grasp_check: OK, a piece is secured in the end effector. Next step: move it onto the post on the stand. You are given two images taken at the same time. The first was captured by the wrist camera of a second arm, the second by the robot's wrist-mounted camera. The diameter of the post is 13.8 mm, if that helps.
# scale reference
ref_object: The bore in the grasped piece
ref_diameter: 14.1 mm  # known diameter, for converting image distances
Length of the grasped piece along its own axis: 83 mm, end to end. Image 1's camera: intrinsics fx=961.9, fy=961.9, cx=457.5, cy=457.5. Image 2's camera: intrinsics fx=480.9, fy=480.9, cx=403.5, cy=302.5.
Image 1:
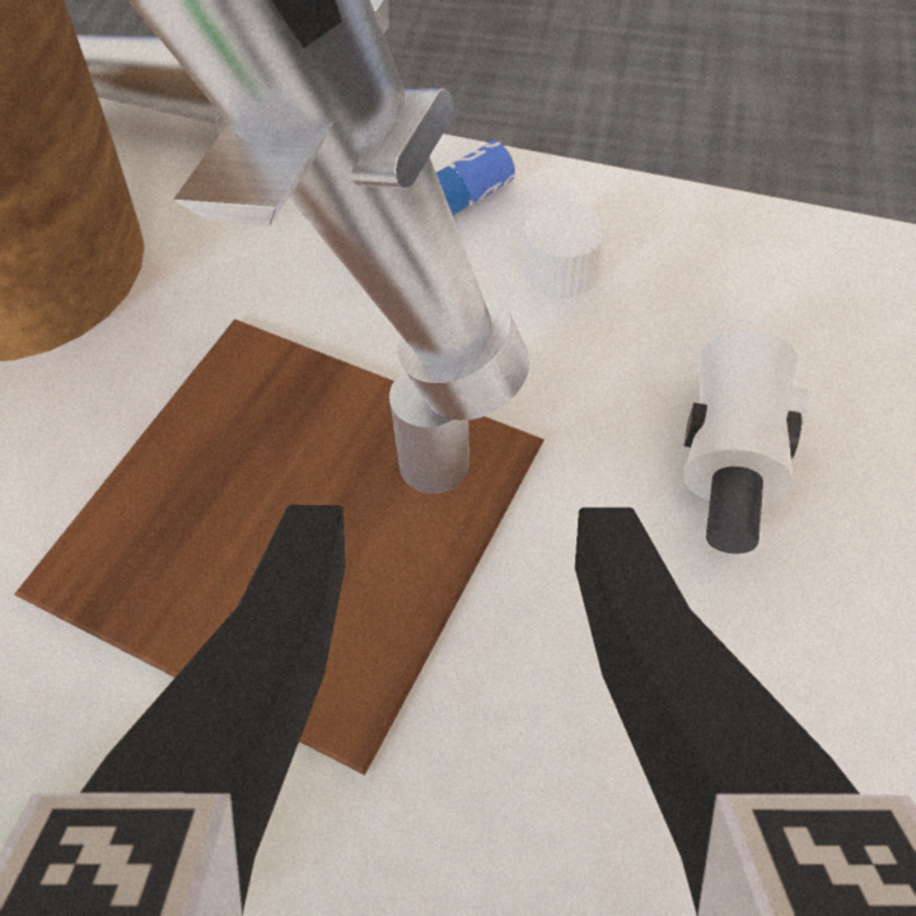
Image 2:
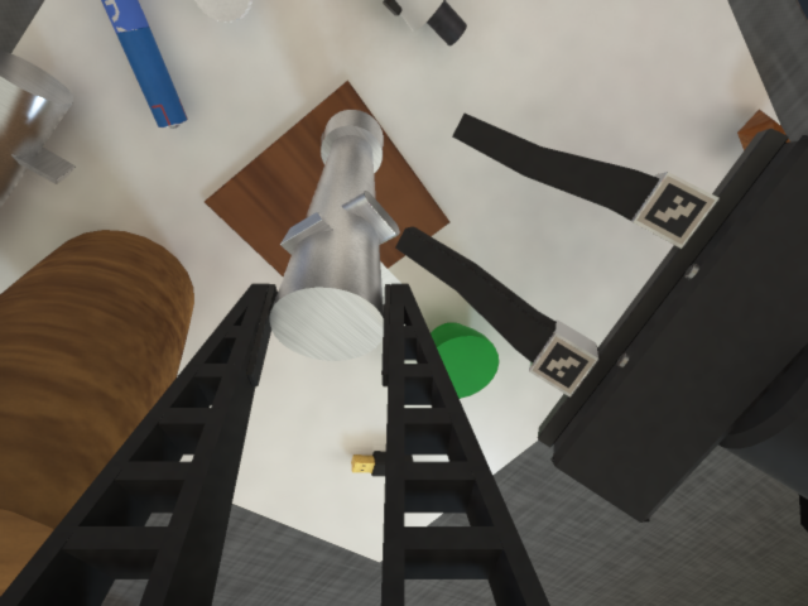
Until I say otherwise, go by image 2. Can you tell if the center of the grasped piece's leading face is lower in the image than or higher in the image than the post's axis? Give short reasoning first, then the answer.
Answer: Leading end at [354, 137], post at [343, 156]
Gap along the axis ≈ 5.5 mm
Pushed straight on, it lands at [352, 134]
Its miss has a component of 22.1 px toward the top of the picture
Scale that way ≈ 2.93 px/mm
Offset = 22.1 / 2.93 = 7.5 mm
Answer: Higher
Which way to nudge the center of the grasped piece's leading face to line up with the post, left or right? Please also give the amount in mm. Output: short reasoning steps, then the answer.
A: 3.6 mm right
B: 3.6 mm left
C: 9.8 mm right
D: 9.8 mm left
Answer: Leading end at [354, 137], post at [343, 156]
Gap along the axis ≈ 5.5 mm
Pushed straight on, it lands at [352, 134]
Its miss has a component of 10.4 px right
Scale that way ≈ 2.86 px/mm
Offset = 10.4 / 2.86 = 3.6 mm
Answer: B
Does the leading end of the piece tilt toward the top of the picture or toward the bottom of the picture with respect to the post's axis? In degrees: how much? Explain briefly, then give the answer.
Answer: Leading end at [354, 137]
50 mm back along its center line: [340, 232]
If it were straight, that would be at [374, 181]
The difference has a component of 52.3 px toward the bottom of the picture
At about 3.72 px/mm, that's 52.3 / 3.72 = 14.1 mm
Its tail end leans asin(14.1 / 50) = 16° that way, so its leading end points toward the top of the picture
Answer: Up, 16°
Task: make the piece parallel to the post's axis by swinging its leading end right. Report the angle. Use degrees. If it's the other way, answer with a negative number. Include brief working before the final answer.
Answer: Leading end at [354, 137]
50 mm back along its center line: [340, 232]
If it were straight, that would be at [374, 181]
The difference has a component of 34.7 px left
At about 3.87 px/mm, that's 34.7 / 3.87 = 9.0 mm
Its tail end leans asin(9.0 / 50) = 10° that way, so its leading end points right
Answer: -10
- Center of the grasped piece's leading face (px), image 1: [475, 373]
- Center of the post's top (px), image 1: [428, 395]
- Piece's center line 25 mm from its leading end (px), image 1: [419, 275]
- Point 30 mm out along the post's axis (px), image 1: [418, 276]
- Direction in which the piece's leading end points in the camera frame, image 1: [0.36, 0.53, 0.77]
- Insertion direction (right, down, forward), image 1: [0.03, 0.54, 0.84]
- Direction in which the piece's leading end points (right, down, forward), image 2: [0.00, -0.74, 0.67]
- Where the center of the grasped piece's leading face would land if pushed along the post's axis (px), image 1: [475, 392]
